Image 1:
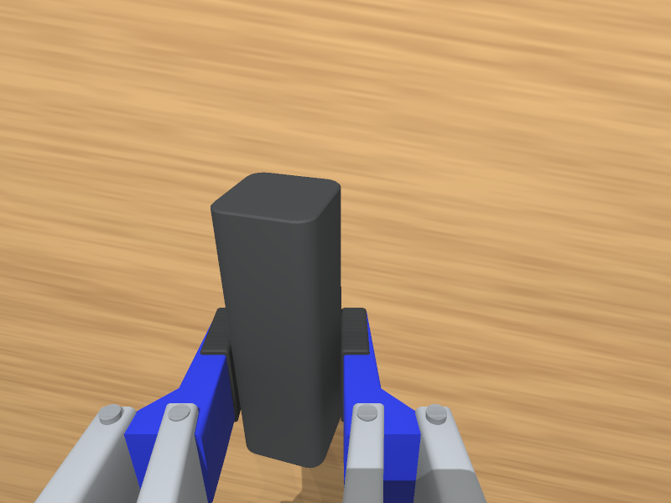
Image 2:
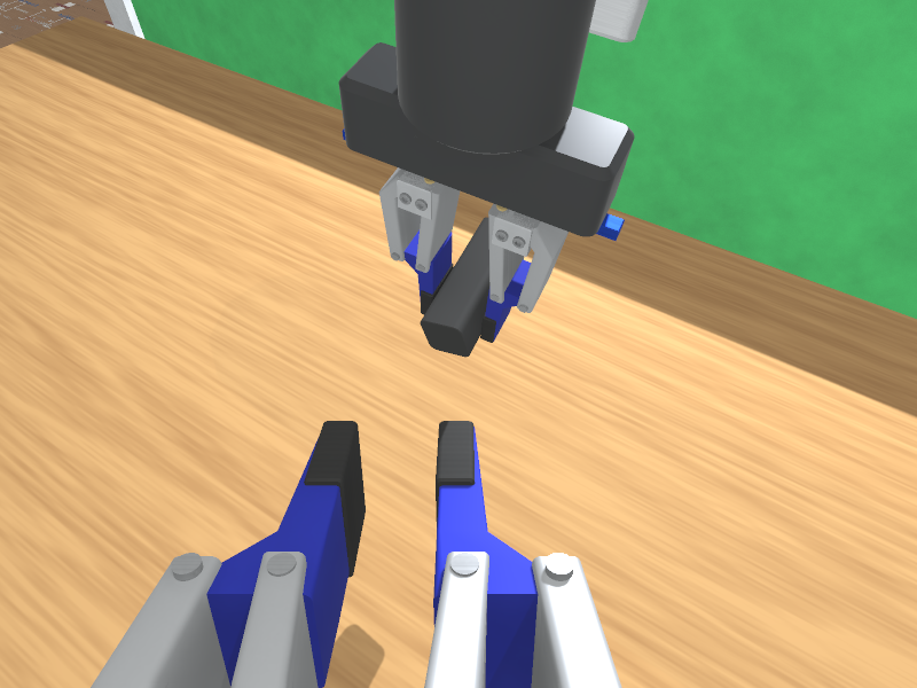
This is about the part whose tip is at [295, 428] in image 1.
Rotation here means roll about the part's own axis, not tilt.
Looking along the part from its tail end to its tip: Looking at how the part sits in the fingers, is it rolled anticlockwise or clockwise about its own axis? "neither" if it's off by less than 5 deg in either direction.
Clockwise

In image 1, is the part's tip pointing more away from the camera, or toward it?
Away
